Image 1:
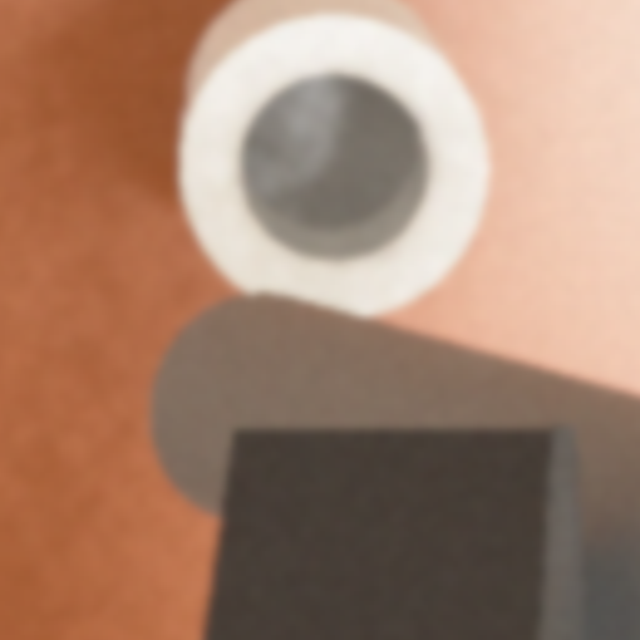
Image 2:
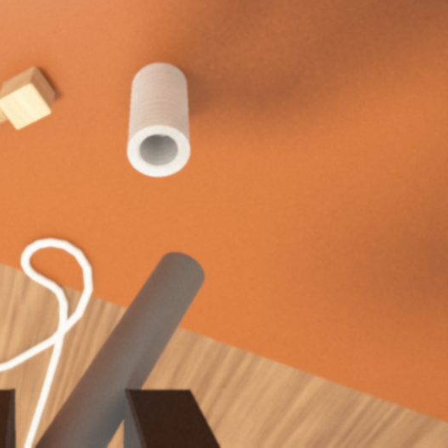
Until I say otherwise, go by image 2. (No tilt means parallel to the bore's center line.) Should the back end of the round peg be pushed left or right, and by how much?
Right, 23°
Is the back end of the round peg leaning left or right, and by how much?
Left, 23°
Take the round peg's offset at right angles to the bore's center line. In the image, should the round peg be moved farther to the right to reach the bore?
No
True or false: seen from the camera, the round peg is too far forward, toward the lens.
True
